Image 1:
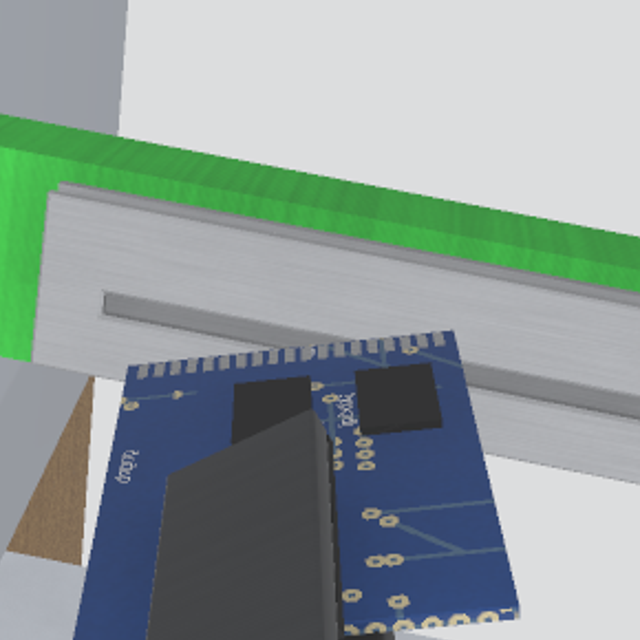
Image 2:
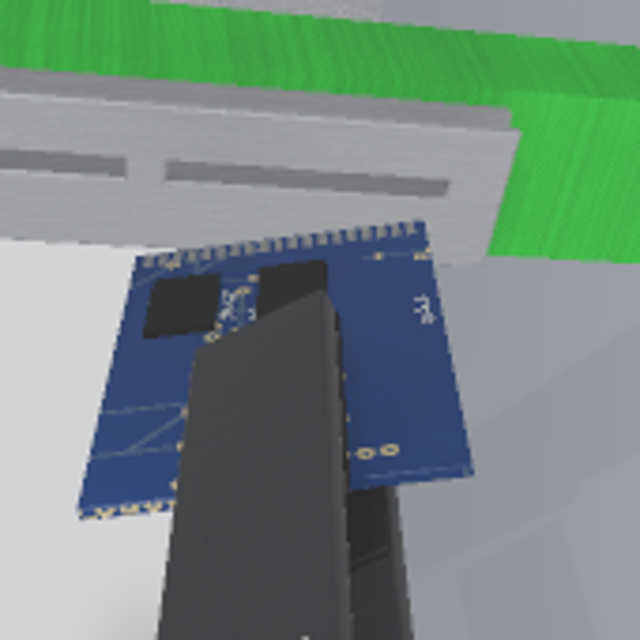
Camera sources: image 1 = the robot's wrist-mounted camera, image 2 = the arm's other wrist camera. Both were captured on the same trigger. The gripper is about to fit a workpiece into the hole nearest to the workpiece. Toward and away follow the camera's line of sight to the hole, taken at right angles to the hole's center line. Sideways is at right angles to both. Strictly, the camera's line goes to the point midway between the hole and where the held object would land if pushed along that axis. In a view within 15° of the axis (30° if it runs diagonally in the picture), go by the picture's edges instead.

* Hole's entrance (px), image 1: x=256, y=334
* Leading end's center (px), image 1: x=290, y=353
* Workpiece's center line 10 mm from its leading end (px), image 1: x=291, y=391
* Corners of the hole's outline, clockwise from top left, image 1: x=103, y=293, x=414, y=354, x=409, y=376, x=101, y=315
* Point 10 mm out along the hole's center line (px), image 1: x=246, y=359
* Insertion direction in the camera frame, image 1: [0.11, -0.39, 0.92]
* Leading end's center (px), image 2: x=279, y=242
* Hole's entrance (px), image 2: x=310, y=182
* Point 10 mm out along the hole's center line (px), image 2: x=319, y=219
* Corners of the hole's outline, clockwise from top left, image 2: x=168, y=163, x=449, y=182, x=445, y=200, x=166, y=181
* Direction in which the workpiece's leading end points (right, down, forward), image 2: [0.00, -0.51, 0.86]
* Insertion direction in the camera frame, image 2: [-0.12, -0.62, 0.78]
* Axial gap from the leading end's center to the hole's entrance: 12 mm
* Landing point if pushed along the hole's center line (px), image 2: x=271, y=195
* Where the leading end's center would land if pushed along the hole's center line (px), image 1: x=300, y=323
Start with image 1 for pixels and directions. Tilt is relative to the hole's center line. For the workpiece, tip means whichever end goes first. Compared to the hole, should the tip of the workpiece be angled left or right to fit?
Right.
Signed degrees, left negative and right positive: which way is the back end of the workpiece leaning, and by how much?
+9°
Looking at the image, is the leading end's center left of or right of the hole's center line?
Right
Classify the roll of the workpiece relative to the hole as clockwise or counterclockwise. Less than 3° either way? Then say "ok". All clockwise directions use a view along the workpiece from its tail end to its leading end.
Counterclockwise
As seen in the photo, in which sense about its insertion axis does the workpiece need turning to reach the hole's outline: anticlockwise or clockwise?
clockwise
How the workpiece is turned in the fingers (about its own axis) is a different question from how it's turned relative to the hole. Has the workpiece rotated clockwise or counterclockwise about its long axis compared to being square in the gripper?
Clockwise
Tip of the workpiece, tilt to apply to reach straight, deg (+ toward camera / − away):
-5°
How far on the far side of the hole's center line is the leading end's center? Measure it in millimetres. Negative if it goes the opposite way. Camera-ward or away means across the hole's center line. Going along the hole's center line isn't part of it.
-4
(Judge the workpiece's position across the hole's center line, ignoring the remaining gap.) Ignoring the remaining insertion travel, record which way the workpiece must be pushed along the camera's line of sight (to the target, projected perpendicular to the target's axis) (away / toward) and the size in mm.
Away, 4 mm
